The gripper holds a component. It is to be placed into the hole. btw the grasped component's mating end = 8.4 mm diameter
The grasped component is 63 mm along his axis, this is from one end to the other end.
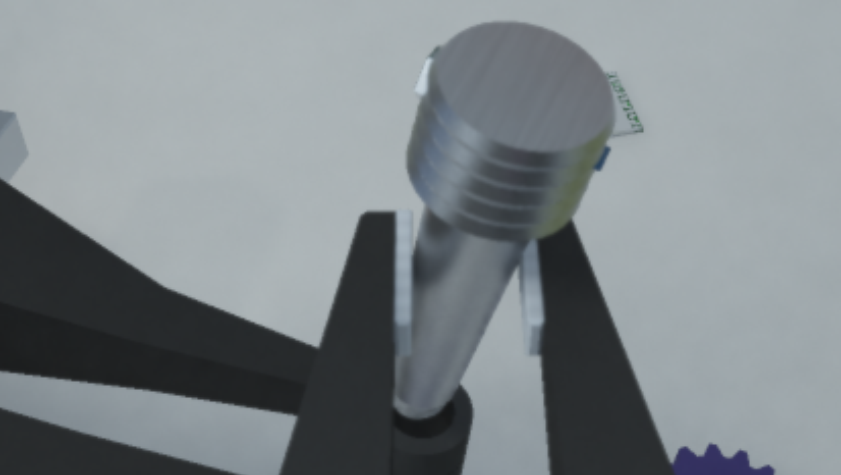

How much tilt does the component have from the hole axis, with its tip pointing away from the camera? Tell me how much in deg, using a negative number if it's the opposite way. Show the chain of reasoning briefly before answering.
If it were straight, the component would be seen about 35° from end-on
It's seen about 32° from end-on
Its rear end leans 35 - 32 = 3° nearer to the camera, so its tip points further from the camera
Final answer: 3

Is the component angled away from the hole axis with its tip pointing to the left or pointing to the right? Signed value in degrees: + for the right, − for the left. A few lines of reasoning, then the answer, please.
Tip at (414, 400)
50 mm back along its center line: (496, 167)
If it were straight, that would be at (451, 141)
The difference has a component of 47.5 px to the right
At about 9.08 px/mm, that's 47.5 / 9.08 = 5.2 mm
Its rear end leans asin(5.2 / 50) = 6° that way, so its tip points to the left
Final answer: -6

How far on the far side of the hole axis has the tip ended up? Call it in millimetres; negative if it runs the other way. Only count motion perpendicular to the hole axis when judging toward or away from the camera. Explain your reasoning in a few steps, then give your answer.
Tip at (414, 400), hole at (421, 409)
Gap along the axis ≈ 2.8 mm
Pushed straight in, it lands at (412, 411)
Its miss has a component of 3.3 px nearer to the camera
Scale that way ≈ 5.87 px/mm
Offset = 3.3 / 5.87 = 0.6 mm
Final answer: -0.6

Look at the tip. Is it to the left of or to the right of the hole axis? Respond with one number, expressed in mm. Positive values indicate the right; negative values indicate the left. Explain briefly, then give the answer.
Tip at (414, 400), hole at (421, 409)
Gap along the axis ≈ 2.8 mm
Pushed straight in, it lands at (412, 411)
Its miss has a component of 8.5 px to the left
Scale that way ≈ 7.05 px/mm
Offset = 8.5 / 7.05 = 1.2 mm
Final answer: -1.2
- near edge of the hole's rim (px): (417, 438)
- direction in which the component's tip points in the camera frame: [-0.18, 0.62, 0.77]
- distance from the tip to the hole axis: 1.3 mm
